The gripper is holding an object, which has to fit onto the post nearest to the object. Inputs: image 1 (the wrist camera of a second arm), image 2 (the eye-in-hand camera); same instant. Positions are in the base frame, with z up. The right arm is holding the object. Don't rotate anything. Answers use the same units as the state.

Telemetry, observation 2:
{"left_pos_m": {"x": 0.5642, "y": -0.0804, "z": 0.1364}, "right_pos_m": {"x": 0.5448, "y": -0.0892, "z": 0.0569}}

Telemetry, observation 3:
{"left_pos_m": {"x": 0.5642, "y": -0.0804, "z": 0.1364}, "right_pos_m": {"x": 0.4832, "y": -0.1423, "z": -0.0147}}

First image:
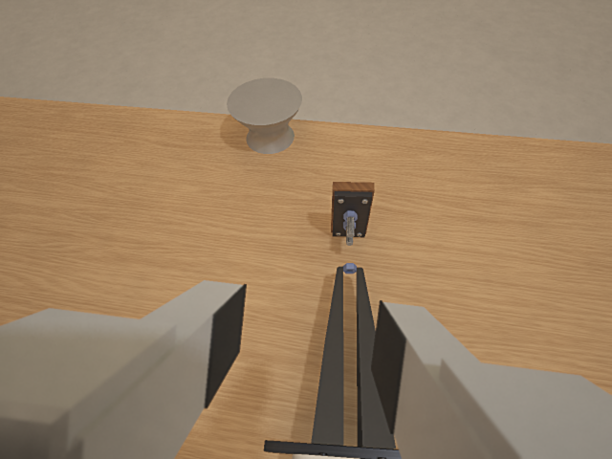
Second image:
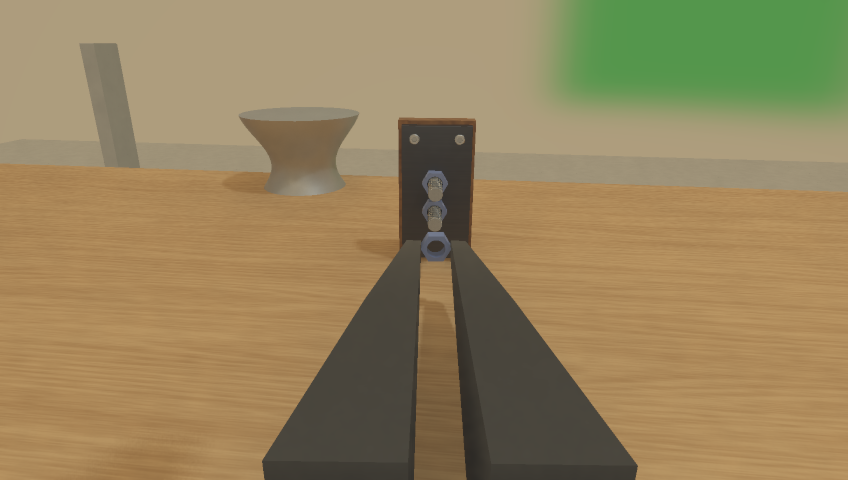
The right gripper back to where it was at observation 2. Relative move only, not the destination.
{"x": 0.0616, "y": 0.0531, "z": 0.0716}
